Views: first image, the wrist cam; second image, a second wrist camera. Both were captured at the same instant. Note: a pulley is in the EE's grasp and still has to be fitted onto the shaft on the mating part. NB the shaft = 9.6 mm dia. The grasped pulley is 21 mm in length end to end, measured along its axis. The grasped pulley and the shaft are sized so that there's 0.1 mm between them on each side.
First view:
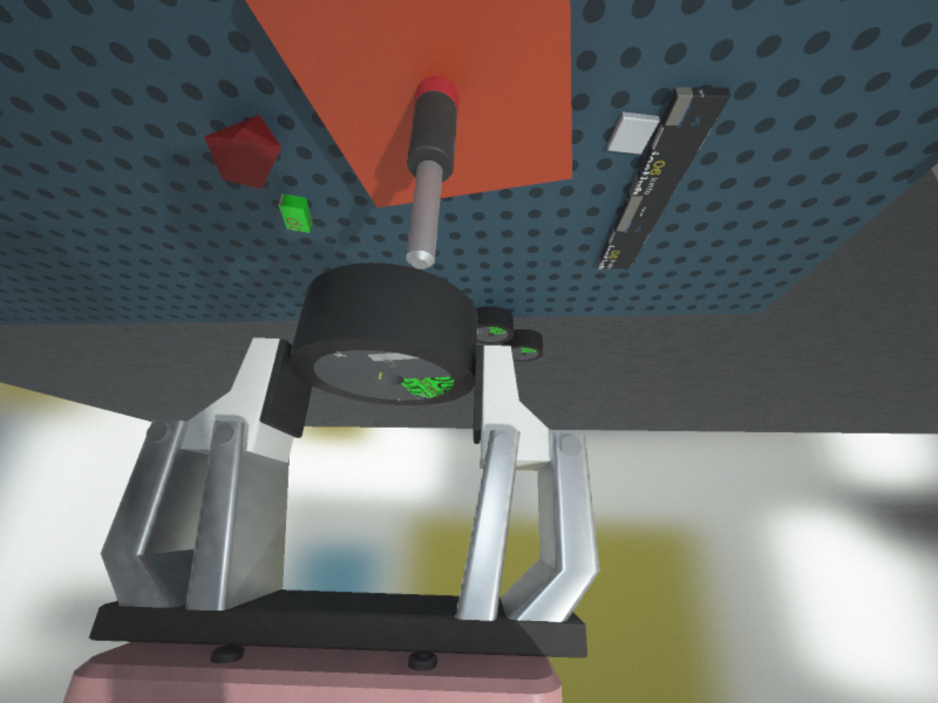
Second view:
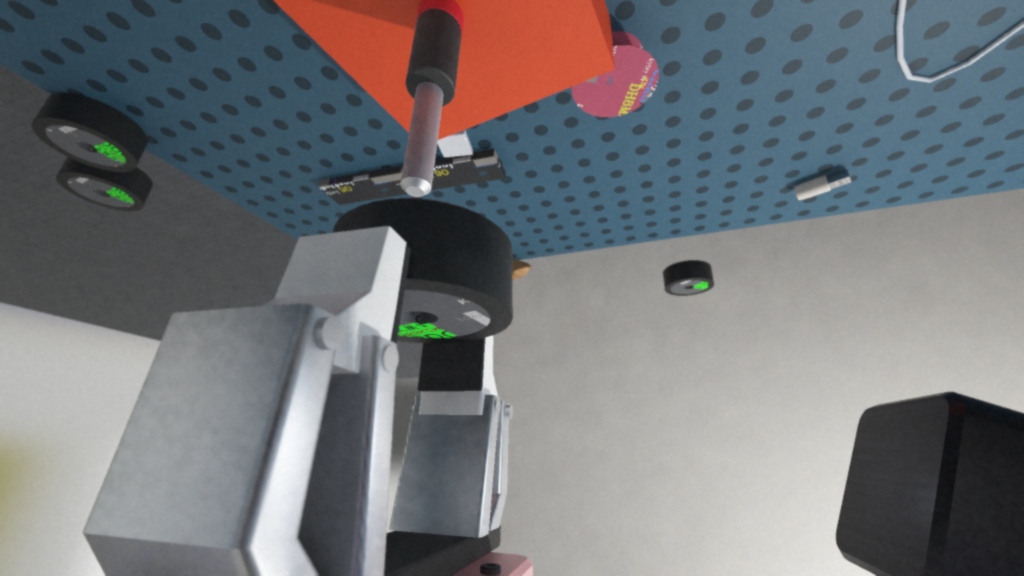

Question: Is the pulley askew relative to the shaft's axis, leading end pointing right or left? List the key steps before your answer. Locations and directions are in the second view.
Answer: Leading end at [426, 248]
20 mm back along its center line: [419, 315]
If it were straight, that would be at [417, 315]
The difference has a component of 2.2 px right
At about 3.92 px/mm, that's 2.2 / 3.92 = 0.6 mm
Its rear end leans asin(0.6 / 20) = 2° that way, so its leading end points left
Answer: Left
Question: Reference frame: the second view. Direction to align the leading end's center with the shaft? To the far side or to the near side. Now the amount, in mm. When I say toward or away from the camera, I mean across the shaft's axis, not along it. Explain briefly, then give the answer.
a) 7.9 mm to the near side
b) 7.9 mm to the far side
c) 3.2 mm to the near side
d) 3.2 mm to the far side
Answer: The second view: leading end at [426, 248], shaft at [415, 191]
The first view: leading end at [395, 312], shaft at [419, 264]
Let g be the gap along the axis, d the offset away from the second view's camera, and s the offset to the right in the second view
s ≈ 5.4 mm
In the second view it looks 14.7 mm out along the axis: 0.82 g + 0.57 d - 0.01 s = 14.7
In the first view it looks -5.6 mm across the axis (right is positive): 0.94 d + 0.34 s = -5.6
Solving: g = 23.5 mm, d = -7.9 mm
Answer: b
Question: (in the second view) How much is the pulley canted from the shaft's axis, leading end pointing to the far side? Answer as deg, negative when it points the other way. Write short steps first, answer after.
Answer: Leading end at [426, 248]
20 mm back along its center line: [419, 315]
If it were straight, that would be at [417, 315]
The difference has a component of 0.5 px to the near side
At about 1.2 px/mm, that's 0.5 / 1.2 = 0.4 mm
Its rear end leans asin(0.4 / 20) = 1° that way, so its leading end points to the far side
Answer: 1
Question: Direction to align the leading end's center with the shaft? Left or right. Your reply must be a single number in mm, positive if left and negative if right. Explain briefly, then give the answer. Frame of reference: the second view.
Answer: Leading end at [426, 248], shaft at [415, 191]
Gap along the axis ≈ 23.4 mm
Pushed straight on, it lands at [434, 180]
Its miss has a component of 17.9 px right
Scale that way ≈ 3.33 px/mm
Offset = 17.9 / 3.33 = 5.4 mm
Answer: 5.4
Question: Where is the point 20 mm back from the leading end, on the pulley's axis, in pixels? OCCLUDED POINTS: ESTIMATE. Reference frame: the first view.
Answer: [386, 376]
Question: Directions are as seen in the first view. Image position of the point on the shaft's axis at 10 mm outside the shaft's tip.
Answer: [417, 289]
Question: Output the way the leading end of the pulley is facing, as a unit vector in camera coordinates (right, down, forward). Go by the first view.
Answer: [0.03, -0.91, 0.42]
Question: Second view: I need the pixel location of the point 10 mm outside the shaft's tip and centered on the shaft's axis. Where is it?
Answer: [411, 218]
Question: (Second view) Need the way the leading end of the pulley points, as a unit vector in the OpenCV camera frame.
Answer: [0.00, -0.92, 0.40]
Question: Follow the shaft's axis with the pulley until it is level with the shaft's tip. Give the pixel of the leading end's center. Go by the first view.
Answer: [403, 247]
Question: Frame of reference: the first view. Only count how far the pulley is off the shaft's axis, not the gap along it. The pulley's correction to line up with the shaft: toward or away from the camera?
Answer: Away
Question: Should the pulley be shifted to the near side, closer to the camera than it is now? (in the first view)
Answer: No
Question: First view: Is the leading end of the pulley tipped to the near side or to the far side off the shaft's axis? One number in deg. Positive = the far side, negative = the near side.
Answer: 2
